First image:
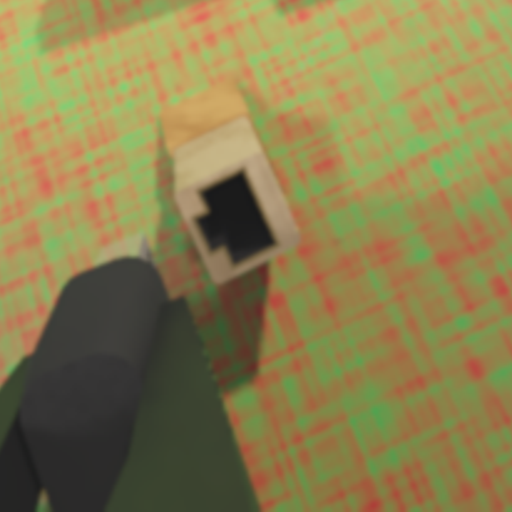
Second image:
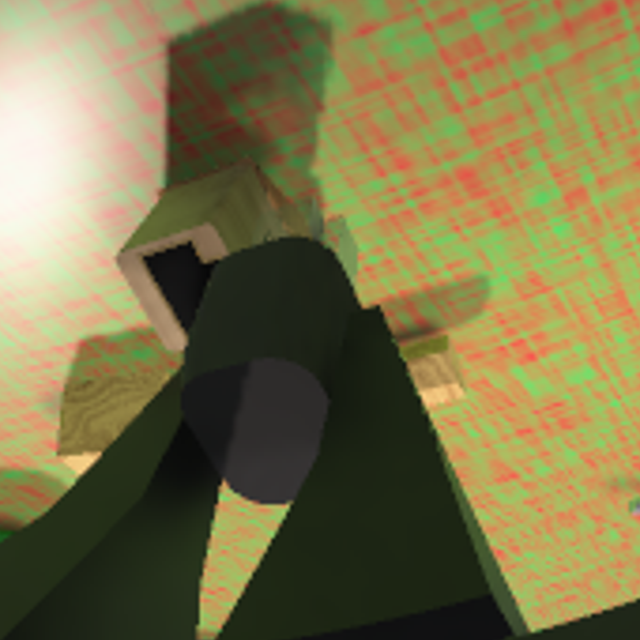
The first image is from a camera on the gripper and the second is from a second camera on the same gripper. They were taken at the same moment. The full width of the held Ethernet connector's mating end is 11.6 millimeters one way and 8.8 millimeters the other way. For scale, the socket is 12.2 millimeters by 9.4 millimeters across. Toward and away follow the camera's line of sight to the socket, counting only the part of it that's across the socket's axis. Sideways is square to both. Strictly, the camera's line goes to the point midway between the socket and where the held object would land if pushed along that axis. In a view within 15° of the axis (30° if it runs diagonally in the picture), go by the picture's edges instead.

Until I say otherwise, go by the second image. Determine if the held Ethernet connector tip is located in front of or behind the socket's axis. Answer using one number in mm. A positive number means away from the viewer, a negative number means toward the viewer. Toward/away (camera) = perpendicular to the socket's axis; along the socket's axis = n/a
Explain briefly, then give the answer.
The second image: tip at (306, 245), socket at (189, 290)
The first image: tip at (137, 277), socket at (238, 217)
Let g be the gap along the axis, d the offset away from the second image's camera, and s the offset to the right in the second image
s ≈ 10.2 mm
In the second image it looks -11.5 mm out along the axis: 0.55 g + 0.83 d - 0.06 s = -11.5
In the first image it looks 4.1 mm out along the axis: 0.38 g - 0.72 d - 0.58 s = 4.1
Solving: g = 0.7 mm, d = -13.6 mm
=> -13.6

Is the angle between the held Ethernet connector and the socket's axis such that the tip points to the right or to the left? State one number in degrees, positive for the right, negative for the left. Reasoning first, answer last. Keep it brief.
Tip at (306, 245)
30 mm back along its center line: (278, 396)
If it were straight, that would be at (252, 386)
The difference has a component of 27.1 px to the right
At about 11.21 px/mm, that's 27.1 / 11.21 = 2.4 mm
Its rear end leans asin(2.4 / 30) = 5° that way, so its tip points to the left
=> -5

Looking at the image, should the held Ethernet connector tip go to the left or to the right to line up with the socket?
Left

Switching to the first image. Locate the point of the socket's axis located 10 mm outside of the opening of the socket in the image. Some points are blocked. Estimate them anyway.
(245, 247)

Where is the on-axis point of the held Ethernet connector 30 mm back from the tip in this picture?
(105, 405)

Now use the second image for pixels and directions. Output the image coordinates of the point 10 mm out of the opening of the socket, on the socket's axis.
(166, 330)

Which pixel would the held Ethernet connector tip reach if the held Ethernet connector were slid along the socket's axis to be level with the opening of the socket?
(307, 242)

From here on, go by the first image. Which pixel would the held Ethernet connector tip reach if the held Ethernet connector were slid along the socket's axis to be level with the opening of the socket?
(137, 275)

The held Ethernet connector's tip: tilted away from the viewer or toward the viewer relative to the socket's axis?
Away

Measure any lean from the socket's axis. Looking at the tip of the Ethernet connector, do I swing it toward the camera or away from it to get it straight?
Toward
